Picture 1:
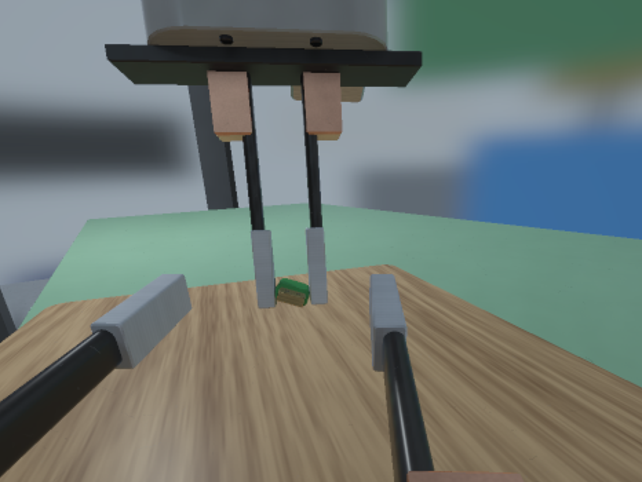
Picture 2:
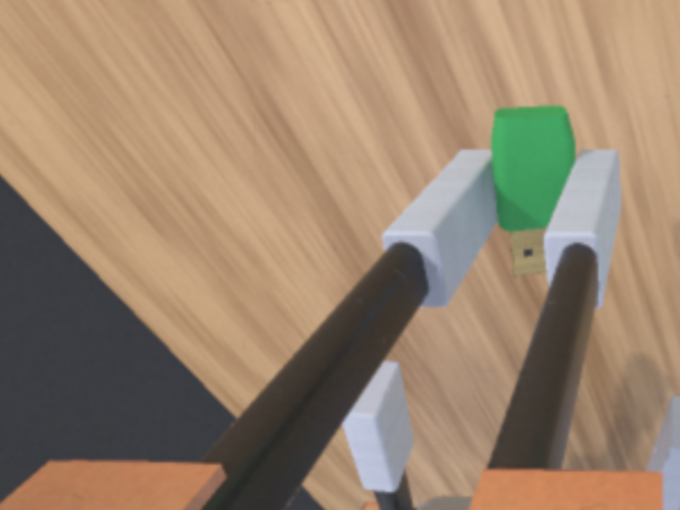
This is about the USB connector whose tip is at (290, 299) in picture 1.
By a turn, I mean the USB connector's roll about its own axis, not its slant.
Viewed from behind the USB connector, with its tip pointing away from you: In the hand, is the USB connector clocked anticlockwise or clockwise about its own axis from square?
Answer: Anticlockwise

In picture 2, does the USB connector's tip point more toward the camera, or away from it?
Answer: Away
